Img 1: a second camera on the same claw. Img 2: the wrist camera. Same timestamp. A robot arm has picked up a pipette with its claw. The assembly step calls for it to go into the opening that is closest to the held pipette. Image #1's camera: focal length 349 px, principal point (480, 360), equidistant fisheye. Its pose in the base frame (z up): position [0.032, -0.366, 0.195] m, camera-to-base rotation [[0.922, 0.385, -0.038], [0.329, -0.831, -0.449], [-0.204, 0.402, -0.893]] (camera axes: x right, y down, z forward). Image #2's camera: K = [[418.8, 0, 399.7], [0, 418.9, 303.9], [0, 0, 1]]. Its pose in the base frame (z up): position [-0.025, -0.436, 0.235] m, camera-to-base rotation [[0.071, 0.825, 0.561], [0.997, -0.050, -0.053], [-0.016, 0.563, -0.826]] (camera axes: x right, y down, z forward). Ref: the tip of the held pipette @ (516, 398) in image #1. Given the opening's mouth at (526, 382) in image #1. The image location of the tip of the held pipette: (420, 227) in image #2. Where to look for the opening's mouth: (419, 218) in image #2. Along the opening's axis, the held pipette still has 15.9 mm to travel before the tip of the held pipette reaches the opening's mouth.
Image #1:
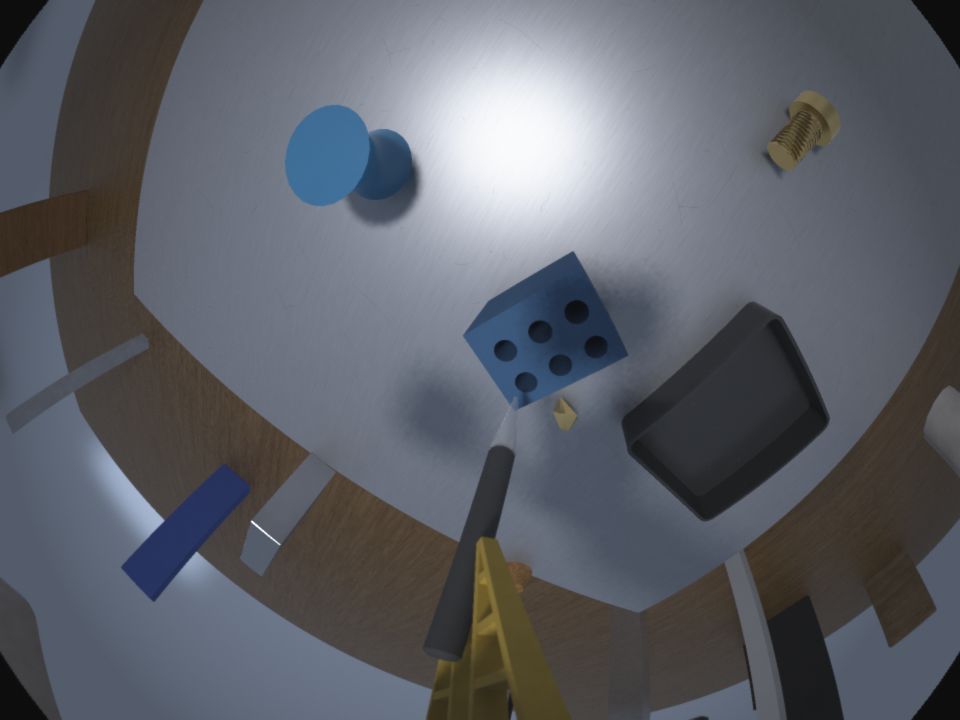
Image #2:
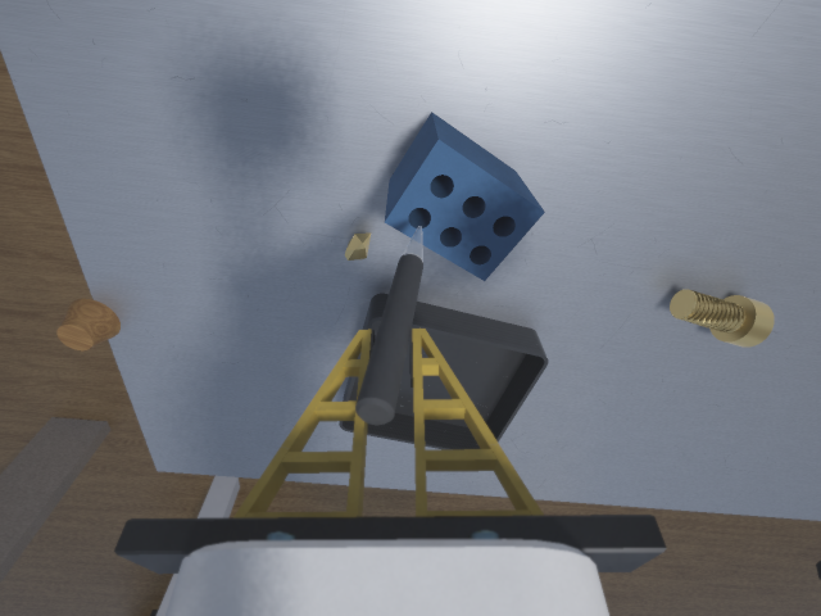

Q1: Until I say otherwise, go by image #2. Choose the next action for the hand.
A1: Tilt the pipette's back end 7.4° right, pivoting on its tip. Move the pipette 3 mm away from the camera. Then push it straight in.
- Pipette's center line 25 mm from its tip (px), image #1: (504, 442)
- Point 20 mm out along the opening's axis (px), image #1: (521, 406)
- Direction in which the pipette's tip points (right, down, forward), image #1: [0.24, -0.51, 0.83]
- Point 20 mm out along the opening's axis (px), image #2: (420, 237)
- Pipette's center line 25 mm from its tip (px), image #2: (412, 257)
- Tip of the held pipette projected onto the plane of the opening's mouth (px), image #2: (419, 212)
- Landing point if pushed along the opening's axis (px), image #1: (520, 380)
